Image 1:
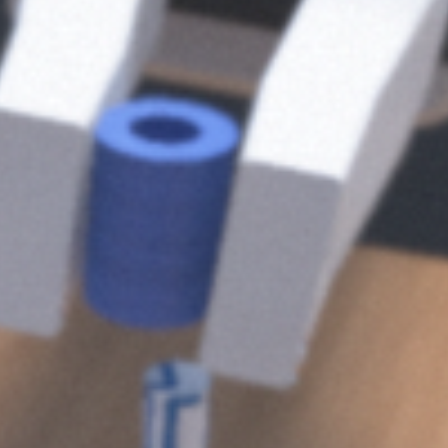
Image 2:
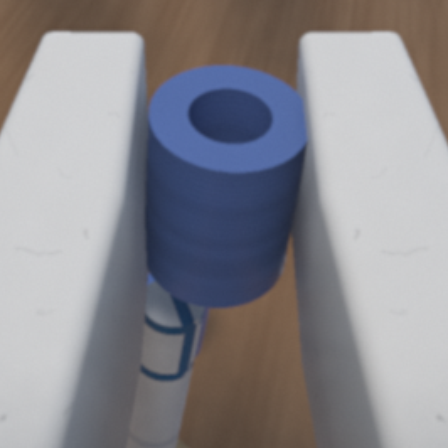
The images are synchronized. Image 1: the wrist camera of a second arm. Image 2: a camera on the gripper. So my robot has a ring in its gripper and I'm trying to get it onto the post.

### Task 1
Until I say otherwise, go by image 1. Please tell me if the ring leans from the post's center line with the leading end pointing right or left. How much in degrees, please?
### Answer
4 deg left
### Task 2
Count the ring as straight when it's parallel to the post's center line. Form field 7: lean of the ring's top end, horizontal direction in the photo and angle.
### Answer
Right, 4°
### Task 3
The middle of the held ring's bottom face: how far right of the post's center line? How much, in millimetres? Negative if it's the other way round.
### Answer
-3.1
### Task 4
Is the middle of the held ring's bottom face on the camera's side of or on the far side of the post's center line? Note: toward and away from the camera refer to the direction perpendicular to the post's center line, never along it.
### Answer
Far side
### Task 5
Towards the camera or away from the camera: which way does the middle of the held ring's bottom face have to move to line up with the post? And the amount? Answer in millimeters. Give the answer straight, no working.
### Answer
1.3 mm towards
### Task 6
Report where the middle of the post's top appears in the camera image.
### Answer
(177, 378)
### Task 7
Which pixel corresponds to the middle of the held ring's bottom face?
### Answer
(150, 297)
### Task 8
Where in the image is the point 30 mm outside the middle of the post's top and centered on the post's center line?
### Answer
(185, 117)
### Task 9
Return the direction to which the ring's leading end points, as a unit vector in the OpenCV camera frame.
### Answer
[-0.04, 0.81, 0.58]
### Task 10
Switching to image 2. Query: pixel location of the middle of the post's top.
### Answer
(172, 301)
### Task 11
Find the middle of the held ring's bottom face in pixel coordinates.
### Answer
(214, 254)
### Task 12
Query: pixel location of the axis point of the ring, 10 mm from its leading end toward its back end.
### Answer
(222, 185)
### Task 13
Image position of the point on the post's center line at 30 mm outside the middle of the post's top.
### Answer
(208, 84)
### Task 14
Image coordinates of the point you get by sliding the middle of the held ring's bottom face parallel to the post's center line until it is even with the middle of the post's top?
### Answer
(203, 310)
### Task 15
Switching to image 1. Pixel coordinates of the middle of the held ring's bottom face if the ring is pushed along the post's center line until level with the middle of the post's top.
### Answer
(148, 371)
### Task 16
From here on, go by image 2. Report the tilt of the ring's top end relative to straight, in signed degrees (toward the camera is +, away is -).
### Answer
+2°
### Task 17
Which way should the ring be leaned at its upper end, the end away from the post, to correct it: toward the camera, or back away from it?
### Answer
Back away from it
